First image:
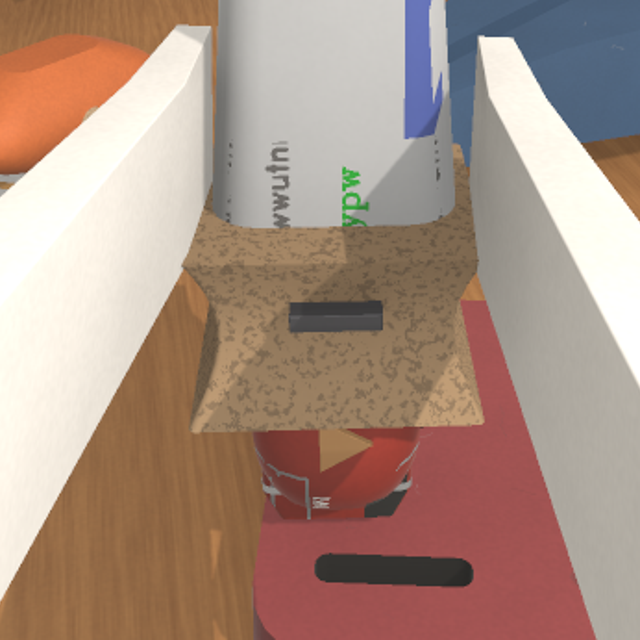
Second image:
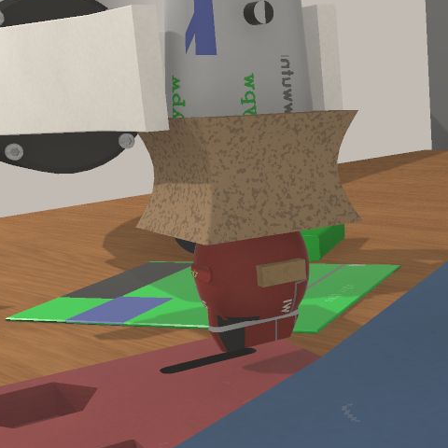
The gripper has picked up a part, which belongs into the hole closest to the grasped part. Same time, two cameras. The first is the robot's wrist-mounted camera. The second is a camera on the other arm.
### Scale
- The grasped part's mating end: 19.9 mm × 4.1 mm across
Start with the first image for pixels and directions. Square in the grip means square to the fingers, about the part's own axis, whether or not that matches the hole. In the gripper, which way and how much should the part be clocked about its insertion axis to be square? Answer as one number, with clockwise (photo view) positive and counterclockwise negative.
4°
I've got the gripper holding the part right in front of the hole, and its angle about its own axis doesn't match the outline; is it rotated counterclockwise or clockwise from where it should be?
It's rotated 4° counterclockwise from where it should be.
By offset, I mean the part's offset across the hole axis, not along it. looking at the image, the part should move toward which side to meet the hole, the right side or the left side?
the right side
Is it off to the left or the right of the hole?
left
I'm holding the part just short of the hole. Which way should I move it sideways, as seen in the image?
Right.
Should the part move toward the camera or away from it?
toward
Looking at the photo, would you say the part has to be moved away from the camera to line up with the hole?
No
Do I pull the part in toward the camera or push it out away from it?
Pull it in toward the camera, 6.6 mm.
